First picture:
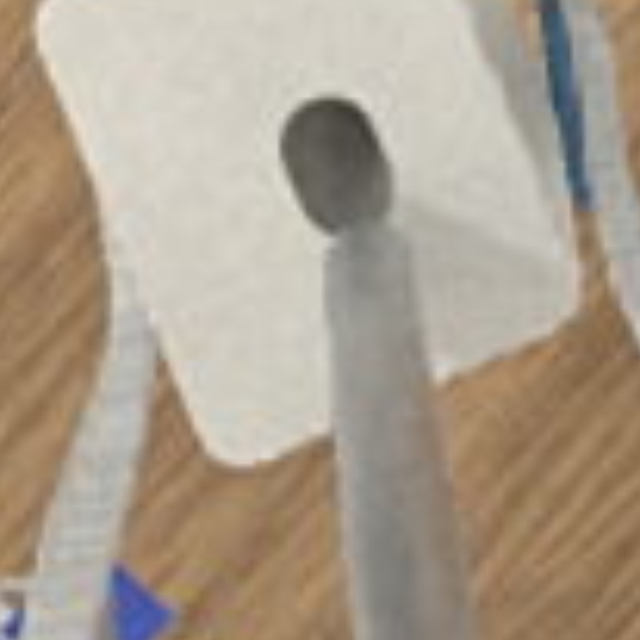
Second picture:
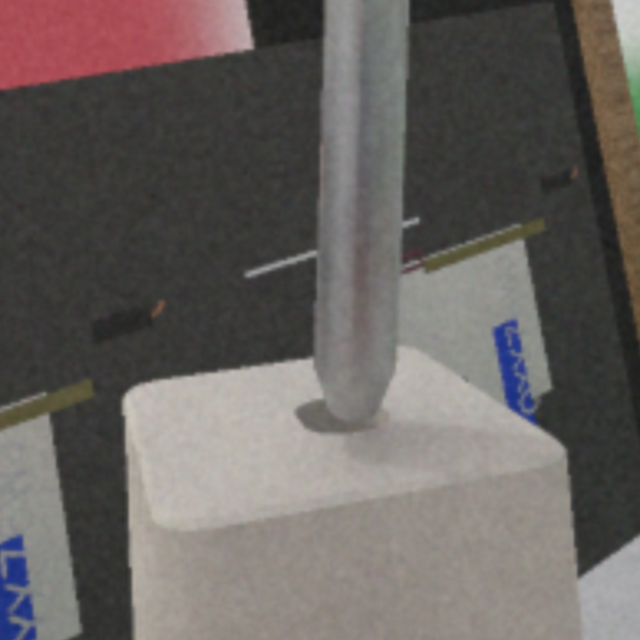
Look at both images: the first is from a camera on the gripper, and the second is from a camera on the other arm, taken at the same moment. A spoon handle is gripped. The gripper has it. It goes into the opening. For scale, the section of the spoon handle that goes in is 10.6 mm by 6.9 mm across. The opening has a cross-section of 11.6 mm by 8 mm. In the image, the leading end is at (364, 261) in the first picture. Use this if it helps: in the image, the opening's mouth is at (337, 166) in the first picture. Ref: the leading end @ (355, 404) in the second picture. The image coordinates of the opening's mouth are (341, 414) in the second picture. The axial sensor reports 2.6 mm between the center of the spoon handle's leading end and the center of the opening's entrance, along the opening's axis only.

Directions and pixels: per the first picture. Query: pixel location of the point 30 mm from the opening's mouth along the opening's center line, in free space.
(309, 328)
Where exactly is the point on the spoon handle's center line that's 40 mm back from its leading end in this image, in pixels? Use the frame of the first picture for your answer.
(411, 603)
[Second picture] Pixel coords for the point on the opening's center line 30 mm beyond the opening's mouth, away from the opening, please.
(319, 88)
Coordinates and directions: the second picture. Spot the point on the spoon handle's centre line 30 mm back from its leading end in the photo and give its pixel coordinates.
(366, 58)
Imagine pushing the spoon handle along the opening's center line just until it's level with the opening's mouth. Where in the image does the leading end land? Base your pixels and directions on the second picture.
(357, 436)
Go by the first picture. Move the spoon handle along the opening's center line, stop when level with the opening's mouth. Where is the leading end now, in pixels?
(366, 248)
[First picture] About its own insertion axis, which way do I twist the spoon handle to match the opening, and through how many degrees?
Counterclockwise, through 21 degrees.
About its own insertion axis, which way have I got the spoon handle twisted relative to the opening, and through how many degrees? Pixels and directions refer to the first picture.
Clockwise, through 21 degrees.
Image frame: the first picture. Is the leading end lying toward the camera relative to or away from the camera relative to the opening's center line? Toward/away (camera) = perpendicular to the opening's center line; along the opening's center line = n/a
Away
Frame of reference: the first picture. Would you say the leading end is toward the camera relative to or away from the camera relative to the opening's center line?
Away
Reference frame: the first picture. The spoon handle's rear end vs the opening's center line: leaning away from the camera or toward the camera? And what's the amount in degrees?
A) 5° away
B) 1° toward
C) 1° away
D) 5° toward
A
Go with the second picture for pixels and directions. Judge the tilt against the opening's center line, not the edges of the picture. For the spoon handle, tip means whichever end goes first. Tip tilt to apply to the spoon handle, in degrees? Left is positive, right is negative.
-6°
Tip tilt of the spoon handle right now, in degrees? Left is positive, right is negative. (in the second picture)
+6°
